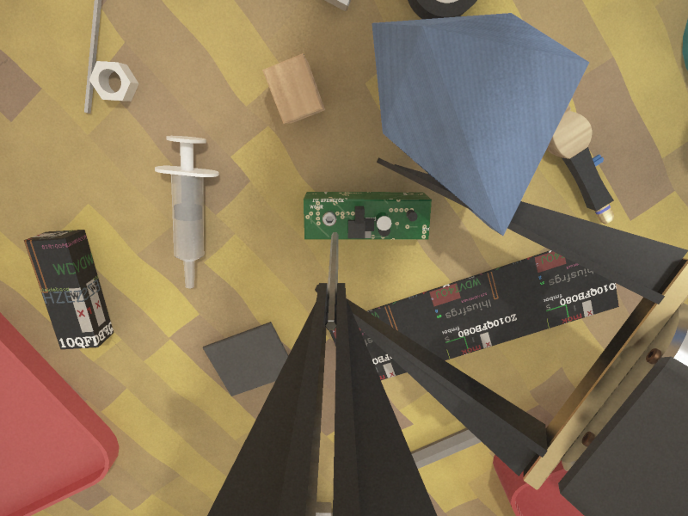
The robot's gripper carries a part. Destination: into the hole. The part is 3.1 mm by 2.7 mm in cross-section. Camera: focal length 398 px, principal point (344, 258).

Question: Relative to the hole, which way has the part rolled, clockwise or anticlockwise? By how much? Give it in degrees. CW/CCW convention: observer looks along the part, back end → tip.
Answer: Unclear from this view: somewhere between 4° clockwise and 32° anticlockwise. A closer look or another angle would help.

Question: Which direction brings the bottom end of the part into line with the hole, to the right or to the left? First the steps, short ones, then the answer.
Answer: Tip at (335, 235), hole at (329, 219)
Gap along the axis ≈ 15.9 mm
Pushed straight in, it lands at (335, 225)
Its miss has a component of 6.0 px to the right
Scale that way ≈ 2.15 px/mm
Offset = 6.0 / 2.15 = 2.8 mm
Answer: Left

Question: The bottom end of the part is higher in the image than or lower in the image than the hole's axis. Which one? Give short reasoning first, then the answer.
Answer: Tip at (335, 235), hole at (329, 219)
Gap along the axis ≈ 15.9 mm
Pushed straight in, it lands at (335, 225)
Its miss has a component of 6.2 px toward the bottom of the picture
Scale that way ≈ 2.09 px/mm
Offset = 6.2 / 2.09 = 3.0 mm
Answer: Lower
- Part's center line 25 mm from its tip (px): (334, 253)
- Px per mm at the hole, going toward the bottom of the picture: 2.1
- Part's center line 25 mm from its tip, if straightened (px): (334, 253)
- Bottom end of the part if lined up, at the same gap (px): (328, 228)
